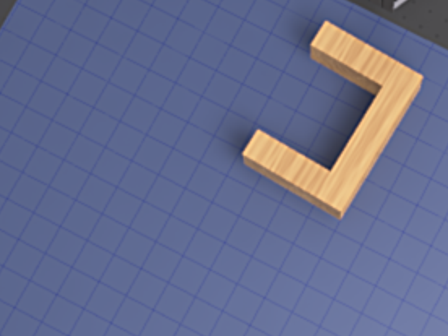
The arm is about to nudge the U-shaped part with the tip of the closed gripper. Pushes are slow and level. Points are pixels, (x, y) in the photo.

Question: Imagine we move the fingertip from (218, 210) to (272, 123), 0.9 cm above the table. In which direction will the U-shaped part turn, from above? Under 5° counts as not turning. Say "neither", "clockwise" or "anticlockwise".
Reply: clockwise
